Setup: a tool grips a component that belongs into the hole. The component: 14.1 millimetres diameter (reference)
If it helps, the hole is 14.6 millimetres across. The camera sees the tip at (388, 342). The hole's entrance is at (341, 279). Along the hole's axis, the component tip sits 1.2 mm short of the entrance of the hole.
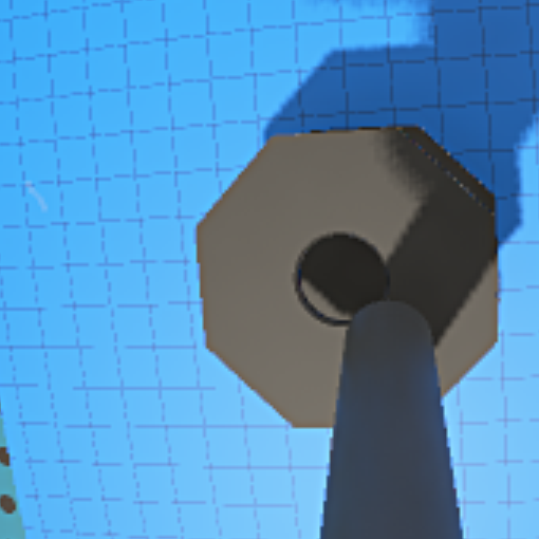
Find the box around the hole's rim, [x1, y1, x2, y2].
[297, 235, 385, 323]
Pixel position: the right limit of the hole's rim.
(386, 281)
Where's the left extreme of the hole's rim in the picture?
(297, 278)
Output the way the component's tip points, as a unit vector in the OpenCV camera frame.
[-0.01, -0.20, 0.98]
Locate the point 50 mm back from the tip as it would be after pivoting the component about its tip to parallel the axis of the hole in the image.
(330, 459)
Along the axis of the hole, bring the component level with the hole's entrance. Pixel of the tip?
(389, 340)
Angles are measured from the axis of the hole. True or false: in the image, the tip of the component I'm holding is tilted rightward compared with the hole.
False
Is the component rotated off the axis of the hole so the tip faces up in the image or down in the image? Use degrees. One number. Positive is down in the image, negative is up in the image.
-4
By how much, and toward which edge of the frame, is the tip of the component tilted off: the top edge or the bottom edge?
4° toward the top edge
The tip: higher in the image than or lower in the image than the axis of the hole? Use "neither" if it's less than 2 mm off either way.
lower
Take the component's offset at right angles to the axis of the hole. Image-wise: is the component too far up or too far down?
Too far down
